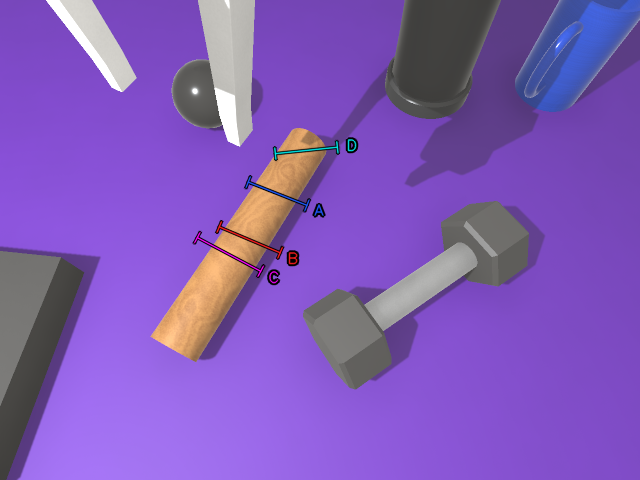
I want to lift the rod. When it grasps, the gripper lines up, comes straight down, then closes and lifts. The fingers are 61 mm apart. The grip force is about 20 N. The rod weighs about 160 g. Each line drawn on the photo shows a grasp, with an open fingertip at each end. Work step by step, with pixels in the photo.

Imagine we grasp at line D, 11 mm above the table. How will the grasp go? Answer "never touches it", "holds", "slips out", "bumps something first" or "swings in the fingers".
Open fingertips: [275, 153] and [337, 147]
Way in: clear.
The fingers overlap it by 28 mm from their tips.
They meet a corner or a slope.
That's too steep for friction to hold.
Answer: slips out
